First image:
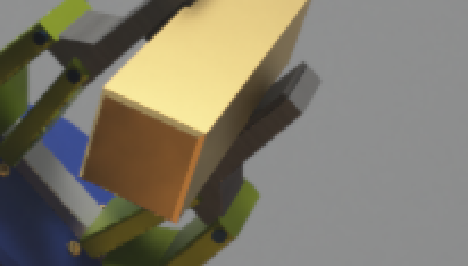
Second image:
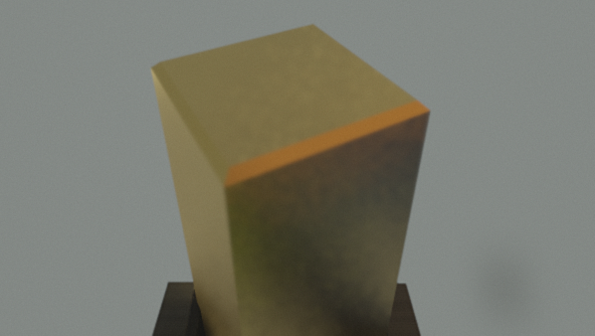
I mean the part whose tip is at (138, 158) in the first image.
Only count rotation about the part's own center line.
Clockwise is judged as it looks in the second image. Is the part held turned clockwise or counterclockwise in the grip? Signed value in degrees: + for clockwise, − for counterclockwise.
-29
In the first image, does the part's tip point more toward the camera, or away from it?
Toward
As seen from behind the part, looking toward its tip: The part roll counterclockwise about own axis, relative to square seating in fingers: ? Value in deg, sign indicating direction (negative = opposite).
-29
